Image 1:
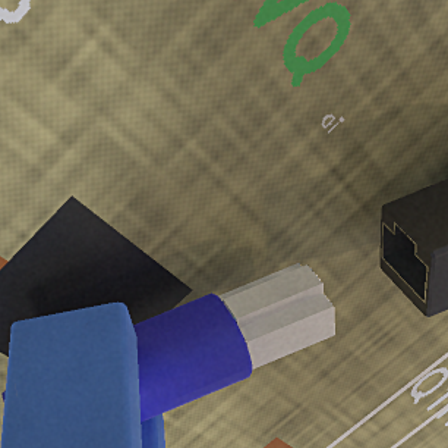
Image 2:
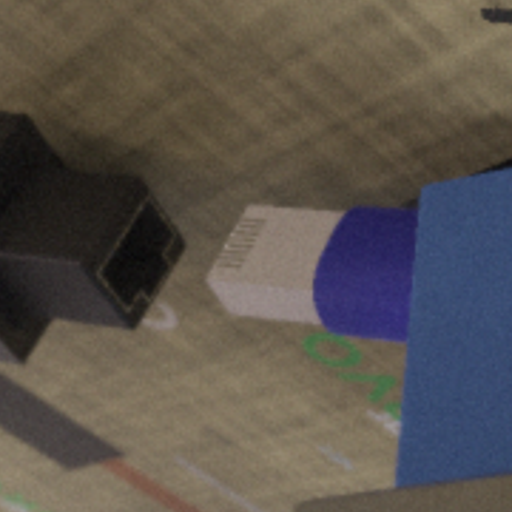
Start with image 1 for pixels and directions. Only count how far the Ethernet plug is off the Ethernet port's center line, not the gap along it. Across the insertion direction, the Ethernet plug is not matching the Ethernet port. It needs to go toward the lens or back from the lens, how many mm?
Toward the lens, 0.8 mm.

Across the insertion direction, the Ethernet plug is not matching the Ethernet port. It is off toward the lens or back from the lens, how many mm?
Back from the lens, 0.8 mm.

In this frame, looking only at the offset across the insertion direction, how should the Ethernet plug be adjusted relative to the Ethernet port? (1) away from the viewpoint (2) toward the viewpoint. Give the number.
2
